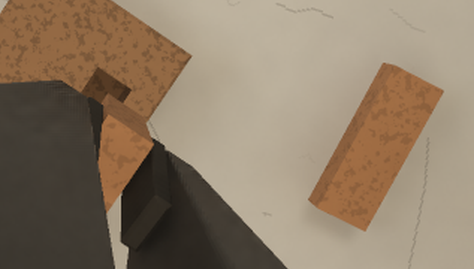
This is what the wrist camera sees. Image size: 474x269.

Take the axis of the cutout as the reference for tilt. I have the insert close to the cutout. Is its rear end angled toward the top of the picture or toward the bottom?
Top
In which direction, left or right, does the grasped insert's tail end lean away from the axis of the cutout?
Left
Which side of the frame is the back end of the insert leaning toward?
Left
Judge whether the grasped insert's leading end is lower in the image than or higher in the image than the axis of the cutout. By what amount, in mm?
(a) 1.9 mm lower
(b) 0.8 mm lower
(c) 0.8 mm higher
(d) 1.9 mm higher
a
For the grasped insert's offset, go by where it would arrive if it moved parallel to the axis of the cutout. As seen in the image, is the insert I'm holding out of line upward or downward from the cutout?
downward
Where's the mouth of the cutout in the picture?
[97, 104]
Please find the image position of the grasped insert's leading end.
[106, 133]
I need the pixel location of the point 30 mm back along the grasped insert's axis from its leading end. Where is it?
[106, 165]
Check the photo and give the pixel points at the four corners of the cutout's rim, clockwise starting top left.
[98, 66], [132, 89], [96, 142], [62, 120]
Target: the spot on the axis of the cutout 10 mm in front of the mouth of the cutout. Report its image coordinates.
[99, 112]
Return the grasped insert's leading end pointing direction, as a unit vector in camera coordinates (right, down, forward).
[-0.01, -0.16, 0.99]
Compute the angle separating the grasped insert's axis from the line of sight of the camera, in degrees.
7°
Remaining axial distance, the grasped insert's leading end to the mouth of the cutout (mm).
Can't tell exactly from nearly end-on: about 15 to 32 mm. A look from the side would help.
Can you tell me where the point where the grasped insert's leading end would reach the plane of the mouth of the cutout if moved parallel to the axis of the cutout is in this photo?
[101, 115]
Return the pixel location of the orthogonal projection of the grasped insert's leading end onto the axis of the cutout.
[101, 121]
